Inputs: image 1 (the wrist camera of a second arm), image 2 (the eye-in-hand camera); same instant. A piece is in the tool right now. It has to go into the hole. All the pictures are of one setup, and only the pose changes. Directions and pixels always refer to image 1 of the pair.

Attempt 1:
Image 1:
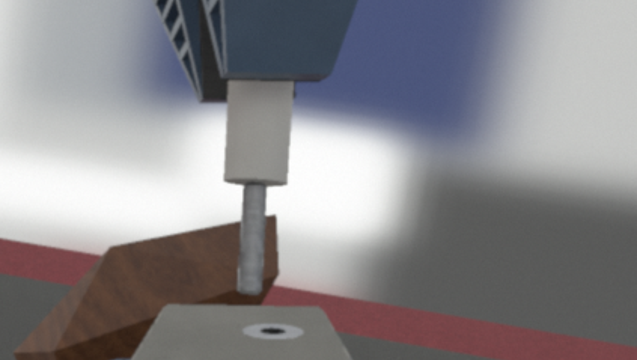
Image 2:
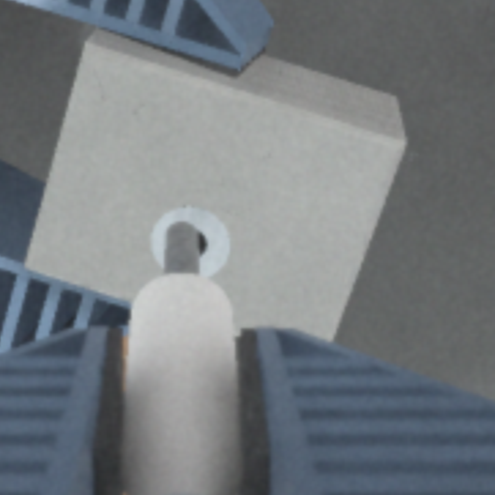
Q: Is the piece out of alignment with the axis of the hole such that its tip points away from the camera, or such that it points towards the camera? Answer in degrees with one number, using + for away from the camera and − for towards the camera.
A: -8

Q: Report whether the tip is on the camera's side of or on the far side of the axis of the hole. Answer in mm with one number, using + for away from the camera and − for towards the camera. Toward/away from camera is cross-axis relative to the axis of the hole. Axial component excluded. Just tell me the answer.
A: -1.7

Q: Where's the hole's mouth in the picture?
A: (272, 331)

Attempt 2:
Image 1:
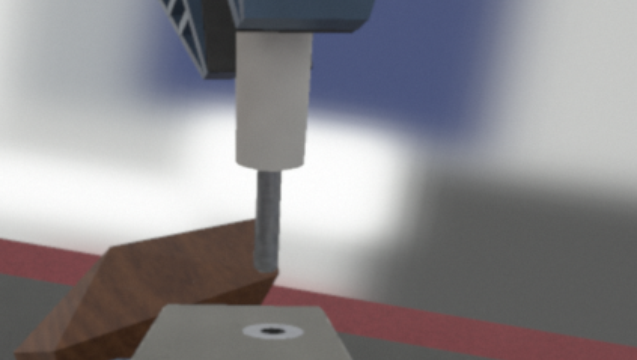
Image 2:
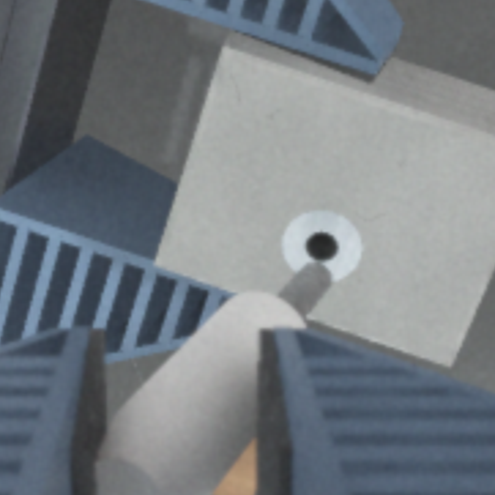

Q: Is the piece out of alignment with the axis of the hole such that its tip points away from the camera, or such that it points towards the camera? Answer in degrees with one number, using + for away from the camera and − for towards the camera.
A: +16

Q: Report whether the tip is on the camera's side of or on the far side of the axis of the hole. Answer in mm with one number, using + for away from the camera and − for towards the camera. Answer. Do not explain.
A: -0.4

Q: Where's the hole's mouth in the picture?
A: (272, 331)

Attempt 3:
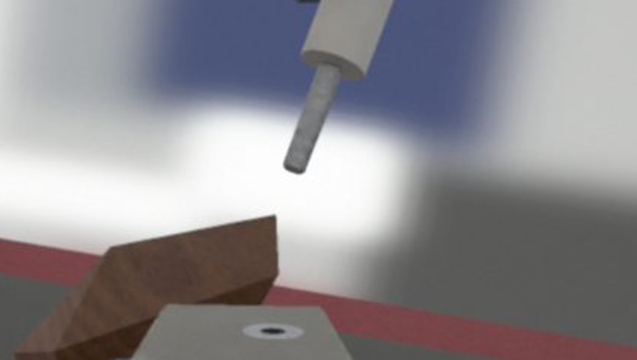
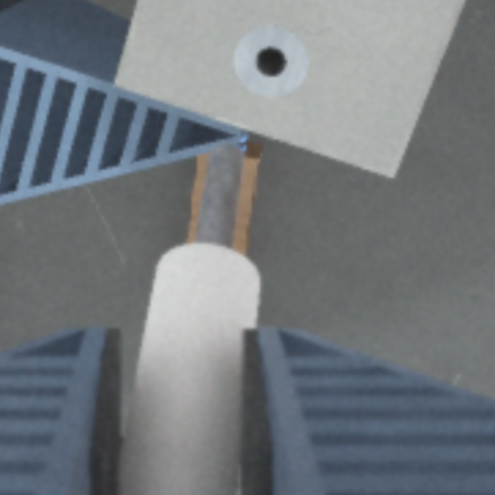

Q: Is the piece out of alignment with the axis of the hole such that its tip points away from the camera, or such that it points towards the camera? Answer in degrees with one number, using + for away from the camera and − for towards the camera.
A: -8

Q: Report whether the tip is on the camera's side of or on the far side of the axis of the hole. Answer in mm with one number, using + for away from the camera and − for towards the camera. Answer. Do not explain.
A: -1.7

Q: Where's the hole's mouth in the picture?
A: (272, 331)

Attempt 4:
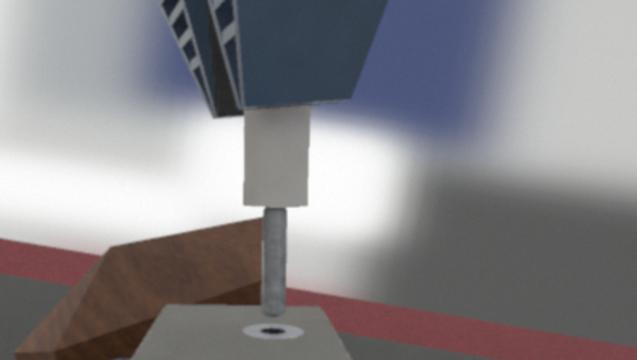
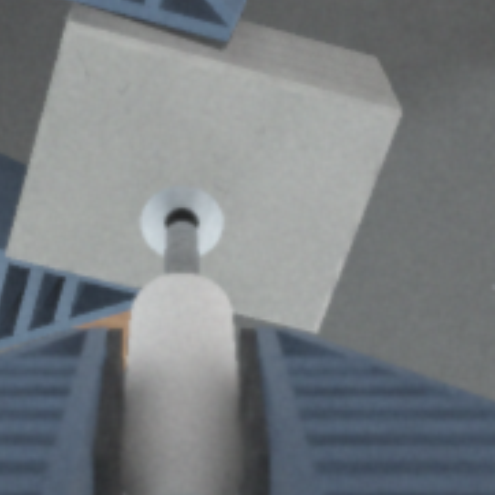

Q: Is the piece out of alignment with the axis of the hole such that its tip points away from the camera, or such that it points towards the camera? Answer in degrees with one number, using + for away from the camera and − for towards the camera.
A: 0

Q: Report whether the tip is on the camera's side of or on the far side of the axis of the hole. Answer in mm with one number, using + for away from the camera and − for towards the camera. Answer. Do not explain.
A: 0.0

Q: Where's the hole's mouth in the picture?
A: (272, 331)
